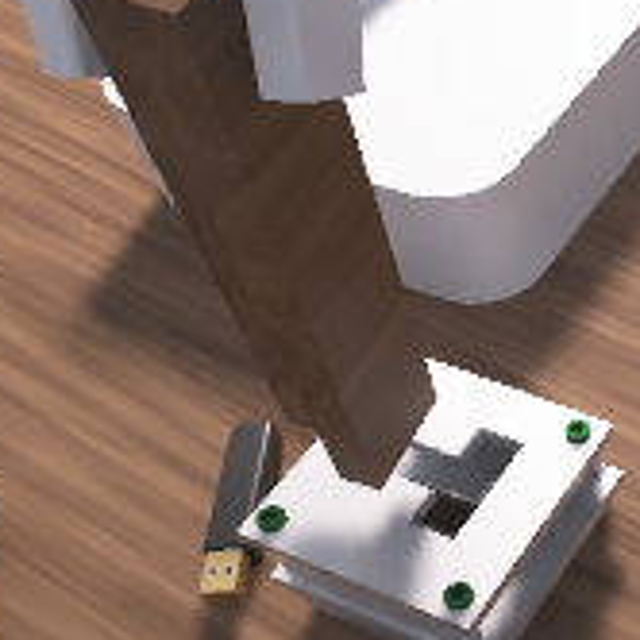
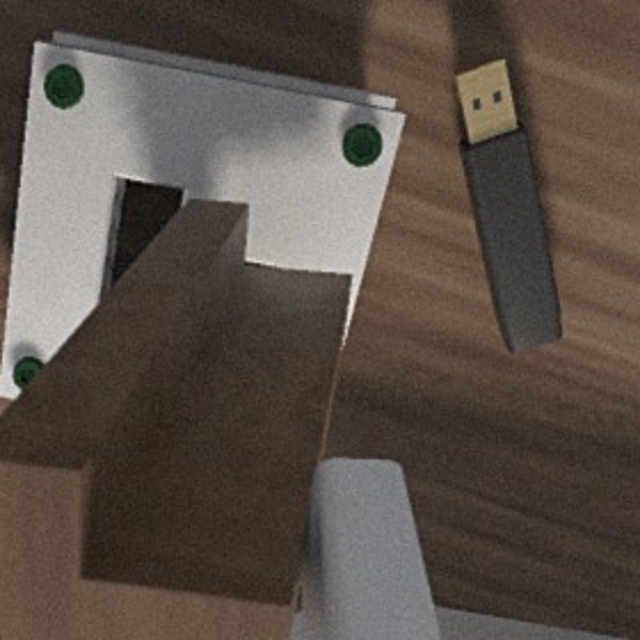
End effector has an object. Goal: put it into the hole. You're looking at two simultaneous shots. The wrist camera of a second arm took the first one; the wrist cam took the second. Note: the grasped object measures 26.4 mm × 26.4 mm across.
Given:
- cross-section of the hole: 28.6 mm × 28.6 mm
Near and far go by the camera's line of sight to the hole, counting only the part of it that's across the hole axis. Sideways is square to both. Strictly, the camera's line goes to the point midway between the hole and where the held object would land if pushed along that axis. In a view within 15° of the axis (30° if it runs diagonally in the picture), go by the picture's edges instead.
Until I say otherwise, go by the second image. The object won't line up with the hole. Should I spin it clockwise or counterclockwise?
Spin it 7.7° clockwise.
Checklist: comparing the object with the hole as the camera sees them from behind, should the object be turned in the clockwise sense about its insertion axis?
Yes
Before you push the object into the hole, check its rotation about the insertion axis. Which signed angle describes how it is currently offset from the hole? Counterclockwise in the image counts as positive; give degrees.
+7.7°
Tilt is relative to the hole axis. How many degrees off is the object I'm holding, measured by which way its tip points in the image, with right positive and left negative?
5.8°
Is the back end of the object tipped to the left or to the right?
left
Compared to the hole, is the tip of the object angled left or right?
Right.
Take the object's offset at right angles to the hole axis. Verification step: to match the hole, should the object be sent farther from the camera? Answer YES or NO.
YES
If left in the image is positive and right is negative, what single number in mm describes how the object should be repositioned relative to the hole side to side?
+13.7 mm
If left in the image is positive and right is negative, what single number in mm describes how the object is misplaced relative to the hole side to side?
-13.7 mm
